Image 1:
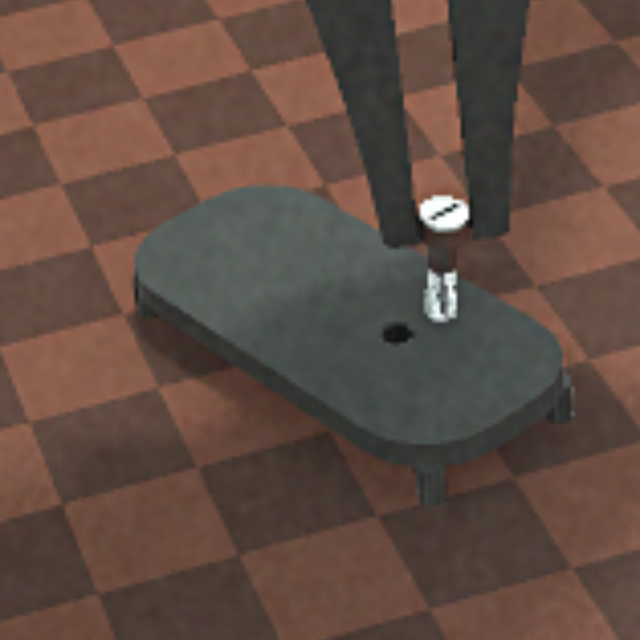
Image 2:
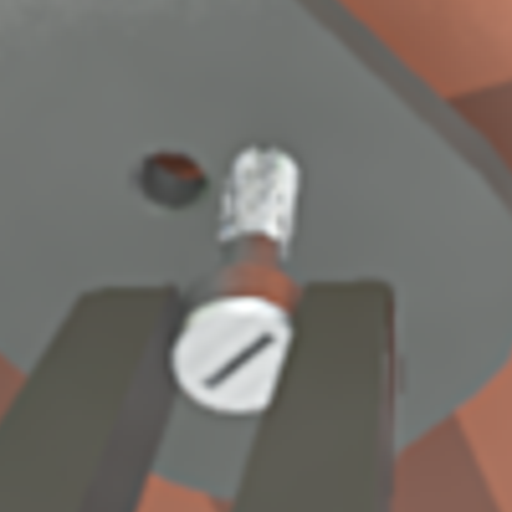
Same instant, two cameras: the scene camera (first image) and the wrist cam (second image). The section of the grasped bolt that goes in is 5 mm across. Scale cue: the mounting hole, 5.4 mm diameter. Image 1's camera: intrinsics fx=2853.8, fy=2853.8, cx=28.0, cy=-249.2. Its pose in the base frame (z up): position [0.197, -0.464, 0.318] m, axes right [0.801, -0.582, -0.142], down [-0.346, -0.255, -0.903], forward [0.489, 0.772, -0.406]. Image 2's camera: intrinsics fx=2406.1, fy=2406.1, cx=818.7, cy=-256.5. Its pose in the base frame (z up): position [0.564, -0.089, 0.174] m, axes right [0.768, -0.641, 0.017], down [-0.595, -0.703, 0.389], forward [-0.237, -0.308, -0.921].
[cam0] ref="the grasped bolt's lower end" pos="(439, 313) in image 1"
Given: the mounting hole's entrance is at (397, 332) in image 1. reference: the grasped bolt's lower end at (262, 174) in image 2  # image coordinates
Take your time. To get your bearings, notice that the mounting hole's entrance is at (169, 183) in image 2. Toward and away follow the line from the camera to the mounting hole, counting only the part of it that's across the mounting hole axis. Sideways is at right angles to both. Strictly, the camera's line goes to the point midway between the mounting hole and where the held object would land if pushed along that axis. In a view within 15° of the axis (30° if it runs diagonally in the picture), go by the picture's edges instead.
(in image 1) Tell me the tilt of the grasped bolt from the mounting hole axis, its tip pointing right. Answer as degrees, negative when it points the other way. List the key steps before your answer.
Tip at (439, 313)
20 mm back along its center line: (444, 221)
If it were straight, that would be at (430, 218)
The difference has a component of 13.5 px right
At about 5.81 px/mm, that's 13.5 / 5.81 = 2.3 mm
Its back end leans asin(2.3 / 20) = 7° that way, so its tip points left
Answer: -7
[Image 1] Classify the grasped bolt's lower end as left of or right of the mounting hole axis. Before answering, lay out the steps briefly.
Tip at (439, 313), mounting hole at (397, 332)
Gap along the axis ≈ 1.9 mm
Pushed straight in, it lands at (440, 322)
Its miss has a component of 44.5 px right
Scale that way ≈ 5.7 px/mm
Offset = 44.5 / 5.7 = 7.8 mm
Answer: right
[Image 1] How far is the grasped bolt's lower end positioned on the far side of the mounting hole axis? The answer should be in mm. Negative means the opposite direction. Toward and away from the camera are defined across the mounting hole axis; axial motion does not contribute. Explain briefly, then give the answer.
Image 1: tip at (439, 313), mounting hole at (397, 332)
Image 2: tip at (262, 174), mounting hole at (169, 183)
Let g be the gap along the axis, d the offset away from image 1's camera, and s the offset to the right in image 1
s ≈ 7.8 mm
In image 1 it looks 2.7 mm out along the axis: 0.81 g + 0.59 d - 0.01 s = 2.7
In image 2 it looks -3.0 mm out along the axis: 0.58 g - 0.74 d - 0.34 s = -3.0
Solving: g = 2.0 mm, d = 2.0 mm
Answer: 2.0
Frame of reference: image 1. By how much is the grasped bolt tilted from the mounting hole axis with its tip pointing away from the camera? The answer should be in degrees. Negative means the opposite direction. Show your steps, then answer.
If it were straight, the grasped bolt would be seen about 54° from end-on
It's seen about 52° from end-on
Its back end leans 54 - 52 = 2° closer to the camera, so its tip points farther from the camera
Answer: 2
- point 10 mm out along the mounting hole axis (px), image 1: (392, 285)
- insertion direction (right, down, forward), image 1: [0.14, 0.90, 0.41]
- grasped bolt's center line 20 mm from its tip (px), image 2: (241, 342)
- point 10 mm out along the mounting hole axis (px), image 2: (138, 258)
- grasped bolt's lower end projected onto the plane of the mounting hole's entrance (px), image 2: (267, 160)
